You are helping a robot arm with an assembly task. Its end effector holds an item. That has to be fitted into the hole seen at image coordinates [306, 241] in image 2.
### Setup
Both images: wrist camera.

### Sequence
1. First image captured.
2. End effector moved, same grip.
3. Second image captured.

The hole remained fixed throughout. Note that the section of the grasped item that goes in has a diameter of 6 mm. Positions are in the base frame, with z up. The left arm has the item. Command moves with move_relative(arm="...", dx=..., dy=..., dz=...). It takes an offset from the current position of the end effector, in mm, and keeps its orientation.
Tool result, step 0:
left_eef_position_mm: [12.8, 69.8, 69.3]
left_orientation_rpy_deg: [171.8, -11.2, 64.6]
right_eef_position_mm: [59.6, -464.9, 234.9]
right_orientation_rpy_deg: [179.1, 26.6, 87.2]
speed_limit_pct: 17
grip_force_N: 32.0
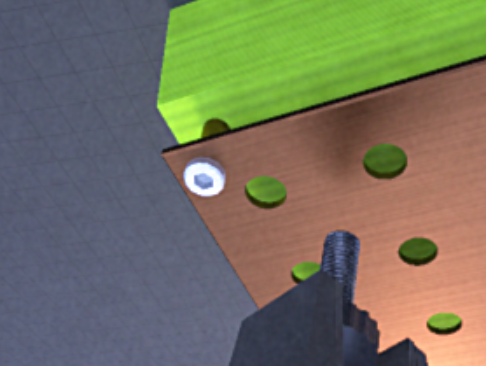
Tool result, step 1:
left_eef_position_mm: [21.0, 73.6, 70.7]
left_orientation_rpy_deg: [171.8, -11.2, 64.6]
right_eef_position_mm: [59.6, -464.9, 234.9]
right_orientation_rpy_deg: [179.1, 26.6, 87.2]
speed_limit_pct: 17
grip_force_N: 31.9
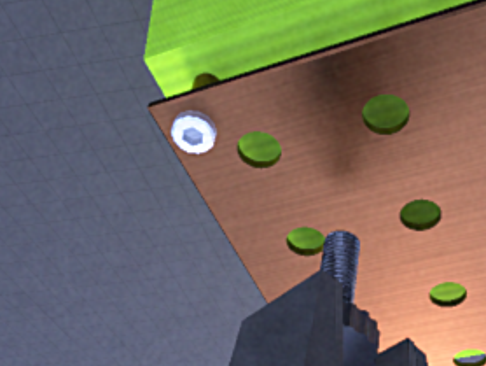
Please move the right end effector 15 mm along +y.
move_relative(arm="right", dx=0.0, dy=15.0, dz=0.0)
